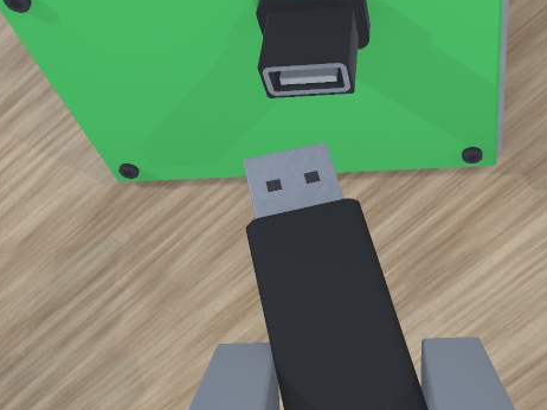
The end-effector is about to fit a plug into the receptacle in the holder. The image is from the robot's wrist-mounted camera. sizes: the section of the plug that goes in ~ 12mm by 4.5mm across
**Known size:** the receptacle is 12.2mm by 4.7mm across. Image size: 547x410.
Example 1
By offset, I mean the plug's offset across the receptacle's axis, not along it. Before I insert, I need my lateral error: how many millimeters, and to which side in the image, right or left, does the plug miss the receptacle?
1.5 mm, left

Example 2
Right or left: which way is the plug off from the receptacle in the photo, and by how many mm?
Left, 1.5 mm

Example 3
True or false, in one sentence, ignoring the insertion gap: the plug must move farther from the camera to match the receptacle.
True, it must move farther from the camera.

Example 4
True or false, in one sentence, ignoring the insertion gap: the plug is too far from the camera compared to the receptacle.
False, it is not too far from the camera.

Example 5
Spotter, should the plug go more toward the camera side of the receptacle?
No

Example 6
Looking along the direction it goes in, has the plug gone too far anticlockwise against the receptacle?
No

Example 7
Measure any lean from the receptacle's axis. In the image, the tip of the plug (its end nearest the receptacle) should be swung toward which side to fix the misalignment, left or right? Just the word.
right

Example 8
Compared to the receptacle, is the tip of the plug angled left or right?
Left.

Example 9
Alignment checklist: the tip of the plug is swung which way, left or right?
left
